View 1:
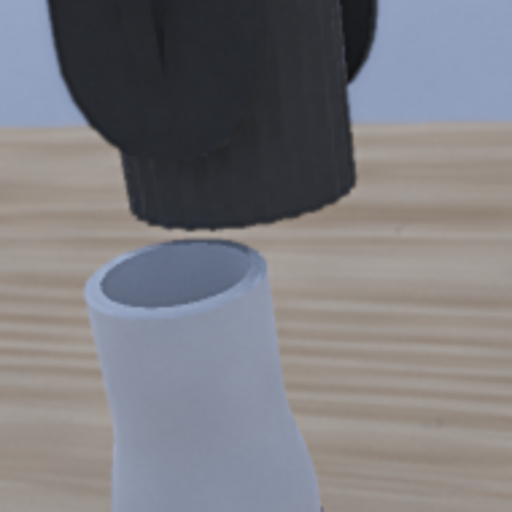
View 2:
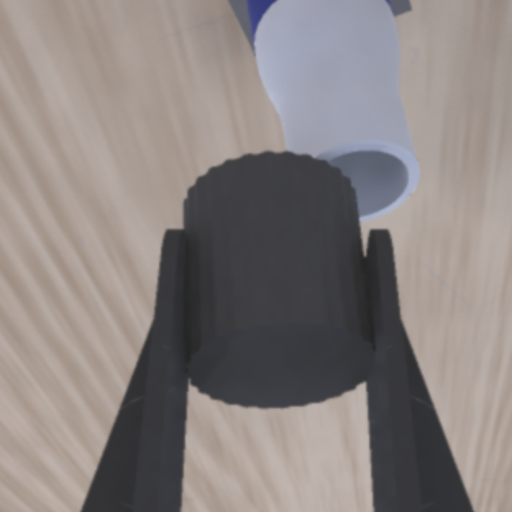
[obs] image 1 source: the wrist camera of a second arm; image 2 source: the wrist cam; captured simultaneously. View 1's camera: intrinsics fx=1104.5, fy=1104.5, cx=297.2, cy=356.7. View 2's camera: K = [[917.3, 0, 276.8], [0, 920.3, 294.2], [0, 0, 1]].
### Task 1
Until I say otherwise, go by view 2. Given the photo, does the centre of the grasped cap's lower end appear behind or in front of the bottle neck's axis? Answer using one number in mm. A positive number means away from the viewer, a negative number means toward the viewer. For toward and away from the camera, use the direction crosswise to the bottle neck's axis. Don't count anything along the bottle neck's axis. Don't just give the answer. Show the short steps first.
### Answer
View 2: leading end at (270, 207), bottle neck at (357, 185)
View 1: leading end at (243, 193), bottle neck at (175, 273)
Let g be the gap along the axis, d the offset away from view 2's camera, and s the offset to the right in view 2
s ≈ -14.0 mm
In view 2 it looks 0.2 mm out along the axis: 0.78 g + 0.62 d + 0.04 s = 0.2
In view 1 it looks 9.5 mm across the axis (right is positive): -0.9 d - 0.43 s = 9.5
Solving: g = 4.0 mm, d = -3.9 mm
Answer: -3.9
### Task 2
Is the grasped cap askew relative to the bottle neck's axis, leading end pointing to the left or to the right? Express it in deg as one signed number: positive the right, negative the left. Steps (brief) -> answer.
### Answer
Leading end at (270, 207)
20 mm back along its center line: (278, 320)
If it were straight, that would be at (286, 317)
The difference has a component of 8.9 px to the left
At about 7.01 px/mm, that's 8.9 / 7.01 = 1.3 mm
Its tail end leans asin(1.3 / 20) = 4° that way, so its leading end points to the right
Answer: +4
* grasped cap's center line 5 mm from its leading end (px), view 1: (237, 151)
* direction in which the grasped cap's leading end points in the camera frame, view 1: [0.12, 0.90, 0.42]
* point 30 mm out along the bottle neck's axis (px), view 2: (393, 349)
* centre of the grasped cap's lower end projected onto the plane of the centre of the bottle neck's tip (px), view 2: (267, 187)
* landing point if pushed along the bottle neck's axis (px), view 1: (247, 223)
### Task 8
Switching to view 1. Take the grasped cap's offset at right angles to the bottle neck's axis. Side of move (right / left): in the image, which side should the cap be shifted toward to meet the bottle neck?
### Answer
Left
